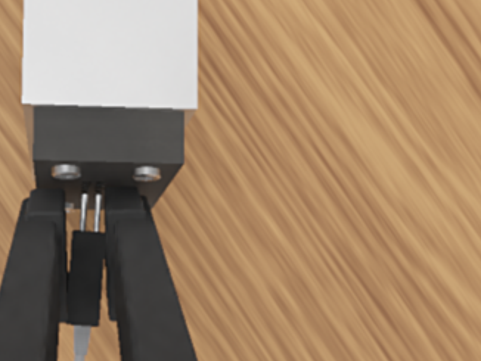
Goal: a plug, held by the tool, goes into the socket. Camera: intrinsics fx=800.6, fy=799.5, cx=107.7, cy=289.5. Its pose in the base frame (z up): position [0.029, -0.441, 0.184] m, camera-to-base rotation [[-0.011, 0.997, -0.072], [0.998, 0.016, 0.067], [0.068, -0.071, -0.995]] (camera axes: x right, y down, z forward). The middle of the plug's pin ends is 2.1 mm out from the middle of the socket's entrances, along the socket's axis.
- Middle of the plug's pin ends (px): (91, 197)
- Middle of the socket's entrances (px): (92, 189)
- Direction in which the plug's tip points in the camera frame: [0.07, -1.00, -0.03]
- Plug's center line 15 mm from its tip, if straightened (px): (90, 278)
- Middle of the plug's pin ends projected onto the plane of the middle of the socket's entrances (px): (92, 186)
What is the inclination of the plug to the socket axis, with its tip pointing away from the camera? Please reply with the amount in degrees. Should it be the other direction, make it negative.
-6
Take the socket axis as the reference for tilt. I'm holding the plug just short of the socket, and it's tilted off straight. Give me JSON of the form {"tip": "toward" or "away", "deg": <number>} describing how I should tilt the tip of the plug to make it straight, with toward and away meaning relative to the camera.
{"tip": "away", "deg": 6}
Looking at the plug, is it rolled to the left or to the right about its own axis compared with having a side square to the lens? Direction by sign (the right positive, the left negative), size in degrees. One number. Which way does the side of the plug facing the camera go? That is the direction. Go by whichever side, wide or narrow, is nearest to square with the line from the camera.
0
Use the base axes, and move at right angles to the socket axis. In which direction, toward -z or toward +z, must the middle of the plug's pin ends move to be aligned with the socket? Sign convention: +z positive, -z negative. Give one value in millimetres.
-2.7
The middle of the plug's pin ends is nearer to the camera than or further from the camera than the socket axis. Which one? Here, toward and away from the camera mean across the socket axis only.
Nearer
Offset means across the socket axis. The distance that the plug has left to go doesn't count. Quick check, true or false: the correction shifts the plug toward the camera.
False
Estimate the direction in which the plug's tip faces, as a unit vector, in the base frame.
[-0.99, 0.05, 0.11]
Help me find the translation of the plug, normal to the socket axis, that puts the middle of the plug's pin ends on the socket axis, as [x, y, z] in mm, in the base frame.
[0.0, 0.1, -2.7]
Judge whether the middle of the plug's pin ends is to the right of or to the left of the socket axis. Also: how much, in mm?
0.0 mm
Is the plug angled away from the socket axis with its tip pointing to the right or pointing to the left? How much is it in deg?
3° right
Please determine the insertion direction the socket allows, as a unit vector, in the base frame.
[-1.00, 0.00, 0.00]
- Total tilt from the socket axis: 7°
